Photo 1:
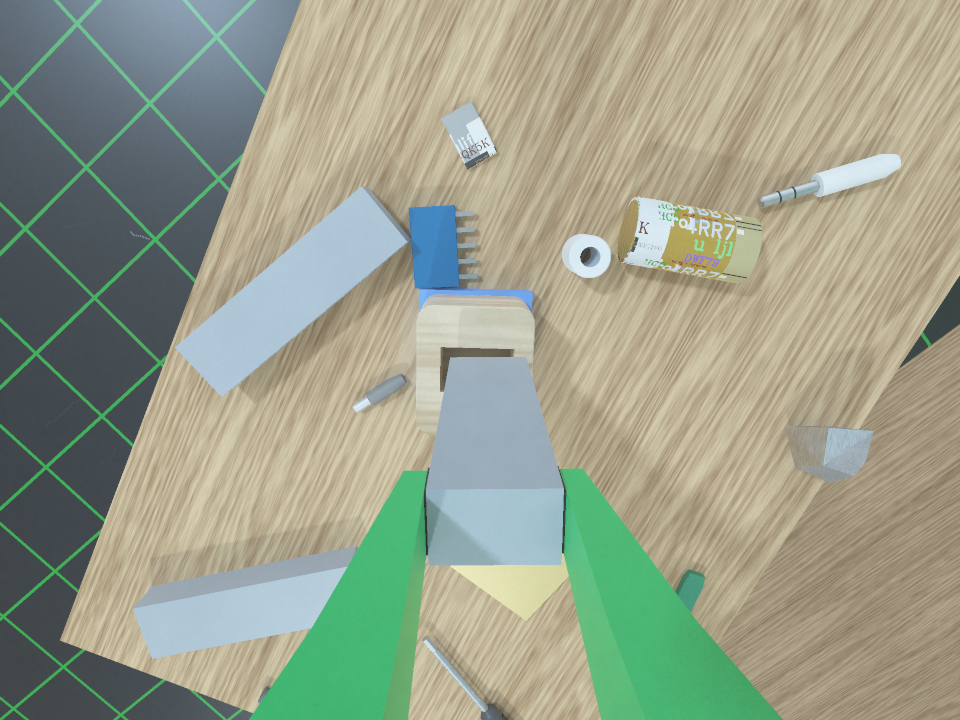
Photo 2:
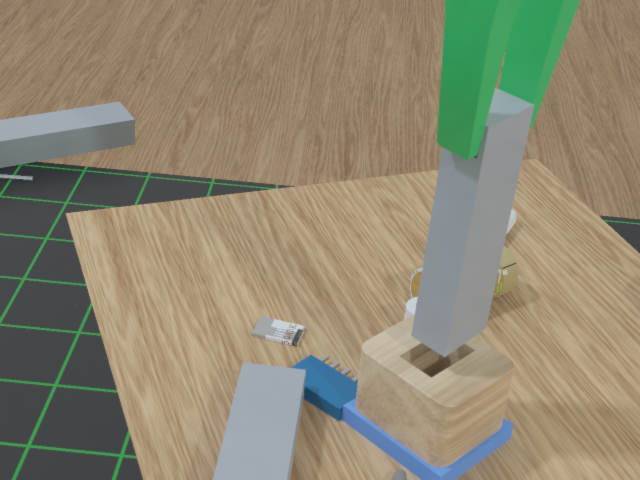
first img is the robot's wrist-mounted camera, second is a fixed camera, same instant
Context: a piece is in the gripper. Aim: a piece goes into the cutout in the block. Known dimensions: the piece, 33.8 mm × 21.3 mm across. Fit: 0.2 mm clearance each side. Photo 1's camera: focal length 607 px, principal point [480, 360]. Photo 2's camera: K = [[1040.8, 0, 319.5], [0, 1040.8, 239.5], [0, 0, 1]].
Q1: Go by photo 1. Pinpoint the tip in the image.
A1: [488, 379]
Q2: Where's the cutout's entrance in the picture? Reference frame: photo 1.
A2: [476, 370]
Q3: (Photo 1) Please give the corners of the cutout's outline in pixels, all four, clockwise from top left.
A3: [440, 347], [514, 349], [512, 394], [439, 392]
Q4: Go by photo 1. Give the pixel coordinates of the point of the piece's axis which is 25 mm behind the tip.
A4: [489, 397]
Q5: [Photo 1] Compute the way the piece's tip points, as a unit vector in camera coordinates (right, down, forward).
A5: [0.00, -0.26, 0.97]
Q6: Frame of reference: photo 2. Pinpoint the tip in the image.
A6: [448, 332]
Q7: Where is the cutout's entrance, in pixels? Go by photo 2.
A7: [437, 353]
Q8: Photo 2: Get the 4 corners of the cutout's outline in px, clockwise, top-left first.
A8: [398, 356], [443, 330], [475, 350], [431, 377]
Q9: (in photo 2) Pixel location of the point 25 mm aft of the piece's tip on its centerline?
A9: [456, 292]
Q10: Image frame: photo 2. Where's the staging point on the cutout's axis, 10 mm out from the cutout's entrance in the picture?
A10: [440, 337]
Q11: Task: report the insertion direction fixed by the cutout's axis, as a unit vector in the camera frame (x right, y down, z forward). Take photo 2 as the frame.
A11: [-0.07, 0.84, 0.53]
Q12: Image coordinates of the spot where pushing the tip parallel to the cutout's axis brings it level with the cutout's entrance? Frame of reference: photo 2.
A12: [445, 350]
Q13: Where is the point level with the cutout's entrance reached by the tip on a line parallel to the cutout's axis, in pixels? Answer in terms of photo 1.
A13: [487, 373]
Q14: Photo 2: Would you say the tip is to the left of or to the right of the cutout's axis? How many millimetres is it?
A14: Right, 4 mm
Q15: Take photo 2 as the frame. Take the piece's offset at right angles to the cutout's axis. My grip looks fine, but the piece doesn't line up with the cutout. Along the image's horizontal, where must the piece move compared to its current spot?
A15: To the left of it.
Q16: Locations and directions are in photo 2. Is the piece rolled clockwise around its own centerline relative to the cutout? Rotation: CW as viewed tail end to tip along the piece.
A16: No
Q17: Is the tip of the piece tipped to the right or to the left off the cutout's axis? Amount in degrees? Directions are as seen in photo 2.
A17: Left, 1°
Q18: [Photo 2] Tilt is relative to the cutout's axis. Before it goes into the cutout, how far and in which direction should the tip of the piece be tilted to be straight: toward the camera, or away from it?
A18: 2° toward the camera
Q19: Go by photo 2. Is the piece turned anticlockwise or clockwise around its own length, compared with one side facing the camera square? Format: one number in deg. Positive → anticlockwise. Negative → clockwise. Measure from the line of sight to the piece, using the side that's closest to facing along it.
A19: -31
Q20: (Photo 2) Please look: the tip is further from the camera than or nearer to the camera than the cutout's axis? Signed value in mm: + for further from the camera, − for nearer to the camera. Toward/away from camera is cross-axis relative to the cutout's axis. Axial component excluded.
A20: +4
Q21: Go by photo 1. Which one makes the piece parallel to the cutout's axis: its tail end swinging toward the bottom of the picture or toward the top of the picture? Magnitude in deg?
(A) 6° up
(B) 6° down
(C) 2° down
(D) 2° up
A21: D
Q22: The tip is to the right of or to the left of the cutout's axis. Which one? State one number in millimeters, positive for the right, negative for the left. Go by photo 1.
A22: +5
